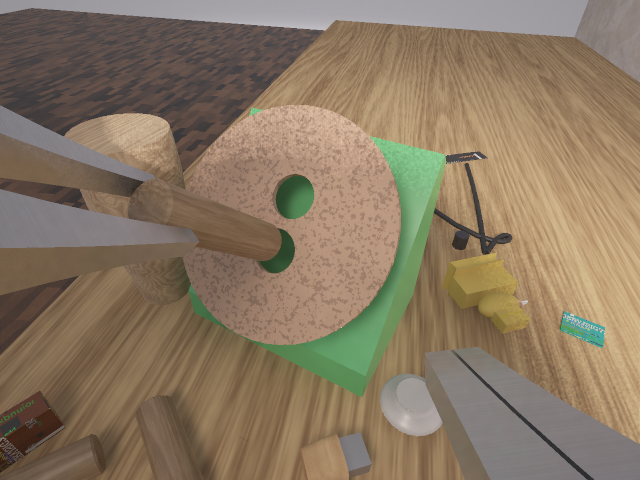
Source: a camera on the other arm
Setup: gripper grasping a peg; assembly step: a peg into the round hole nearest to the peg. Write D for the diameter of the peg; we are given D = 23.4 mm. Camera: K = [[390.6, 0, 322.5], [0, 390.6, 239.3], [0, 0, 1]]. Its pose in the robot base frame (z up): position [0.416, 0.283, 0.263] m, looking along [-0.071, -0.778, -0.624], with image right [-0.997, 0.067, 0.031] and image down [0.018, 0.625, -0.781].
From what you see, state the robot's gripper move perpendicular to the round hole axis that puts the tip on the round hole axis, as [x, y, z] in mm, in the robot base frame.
[0.3, 2.9, -3.1]
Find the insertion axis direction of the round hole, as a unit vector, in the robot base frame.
[-0.41, -0.64, -0.65]
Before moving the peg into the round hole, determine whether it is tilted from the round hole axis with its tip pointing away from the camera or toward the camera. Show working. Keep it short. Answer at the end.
If it were straight, the peg would be seen about 29° from end-on
It's seen about 32° from end-on
Its back end leans 32 - 29 = 3° away from the camera, so its tip points toward the camera
=> toward
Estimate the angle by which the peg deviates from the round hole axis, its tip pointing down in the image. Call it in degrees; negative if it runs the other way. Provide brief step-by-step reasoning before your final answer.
Tip at [265, 242]
50 mm back along its center line: [213, 226]
If it were straight, that would be at [216, 232]
The difference has a component of 5.6 px up in the image
At about 2.05 px/mm, that's 5.6 / 2.05 = 2.7 mm
Its back end leans asin(2.7 / 50) = 3° that way, so its tip points down in the image
=> 3
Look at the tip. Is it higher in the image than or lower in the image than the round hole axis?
higher
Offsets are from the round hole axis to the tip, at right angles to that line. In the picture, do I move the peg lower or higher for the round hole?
Move it lower in the picture.
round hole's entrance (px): [274, 250]
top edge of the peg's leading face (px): [269, 225]
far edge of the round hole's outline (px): [254, 246]
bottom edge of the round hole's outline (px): [269, 273]
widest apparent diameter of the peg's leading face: 34 px
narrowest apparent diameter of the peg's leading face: 29 px
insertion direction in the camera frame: [0.34, 0.10, 0.93]
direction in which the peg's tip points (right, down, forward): [0.38, 0.16, 0.91]
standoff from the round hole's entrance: 11.7 mm
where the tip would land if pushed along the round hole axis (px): [274, 243]
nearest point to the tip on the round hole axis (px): [265, 249]
